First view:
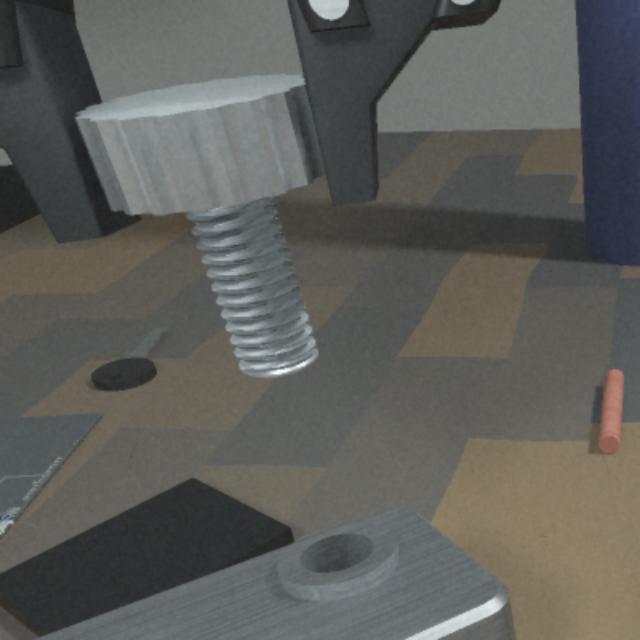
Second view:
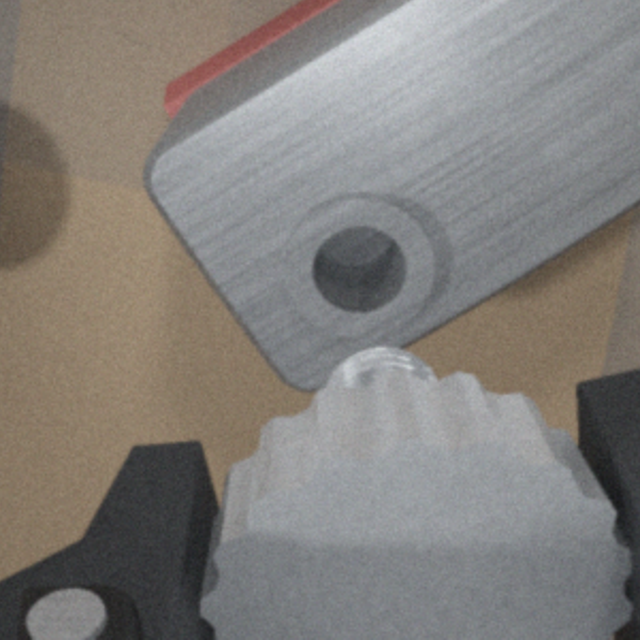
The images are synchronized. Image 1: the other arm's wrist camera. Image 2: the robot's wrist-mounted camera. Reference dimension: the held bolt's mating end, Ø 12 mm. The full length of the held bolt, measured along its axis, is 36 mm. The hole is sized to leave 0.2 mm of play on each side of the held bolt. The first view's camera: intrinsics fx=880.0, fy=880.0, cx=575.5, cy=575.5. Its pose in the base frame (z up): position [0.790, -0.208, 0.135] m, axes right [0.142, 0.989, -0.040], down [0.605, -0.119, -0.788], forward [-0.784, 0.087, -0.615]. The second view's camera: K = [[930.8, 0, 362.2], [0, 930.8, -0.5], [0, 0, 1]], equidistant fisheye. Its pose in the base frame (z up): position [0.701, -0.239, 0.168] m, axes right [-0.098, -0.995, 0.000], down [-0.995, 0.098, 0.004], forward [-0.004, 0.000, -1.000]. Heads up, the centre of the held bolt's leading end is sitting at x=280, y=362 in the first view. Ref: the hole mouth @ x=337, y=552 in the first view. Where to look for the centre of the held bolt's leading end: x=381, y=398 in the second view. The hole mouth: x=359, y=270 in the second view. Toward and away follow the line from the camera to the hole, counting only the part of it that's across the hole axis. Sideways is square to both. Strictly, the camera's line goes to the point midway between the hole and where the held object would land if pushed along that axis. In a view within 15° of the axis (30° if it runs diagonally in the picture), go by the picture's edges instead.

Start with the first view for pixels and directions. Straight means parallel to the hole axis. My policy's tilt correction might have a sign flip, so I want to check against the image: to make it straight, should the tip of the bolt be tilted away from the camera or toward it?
The tip should be tilted toward the camera.
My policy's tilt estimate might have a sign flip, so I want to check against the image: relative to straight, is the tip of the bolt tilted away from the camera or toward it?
The tip is tilted away from the camera.
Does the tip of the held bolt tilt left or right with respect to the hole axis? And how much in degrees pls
1.5° right
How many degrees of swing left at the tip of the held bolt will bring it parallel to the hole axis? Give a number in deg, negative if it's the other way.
1.5
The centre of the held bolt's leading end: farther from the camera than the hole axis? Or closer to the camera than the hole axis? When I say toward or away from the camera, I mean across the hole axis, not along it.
farther
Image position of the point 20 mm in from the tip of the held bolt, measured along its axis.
x=236, y=224
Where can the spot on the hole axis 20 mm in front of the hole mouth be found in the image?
x=305, y=444
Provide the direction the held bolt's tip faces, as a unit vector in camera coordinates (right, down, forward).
[0.10, 0.79, 0.60]
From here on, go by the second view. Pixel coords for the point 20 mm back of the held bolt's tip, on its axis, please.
x=400, y=502
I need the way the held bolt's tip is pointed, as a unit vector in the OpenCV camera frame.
[-0.06, -0.02, 1.00]
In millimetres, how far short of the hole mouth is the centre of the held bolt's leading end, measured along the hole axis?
32.9 mm
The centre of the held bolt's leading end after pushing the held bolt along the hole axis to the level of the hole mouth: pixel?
x=363, y=276
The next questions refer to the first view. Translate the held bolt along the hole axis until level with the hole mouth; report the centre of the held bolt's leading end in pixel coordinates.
x=334, y=549
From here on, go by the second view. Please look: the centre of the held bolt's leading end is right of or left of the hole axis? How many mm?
0.4 mm right
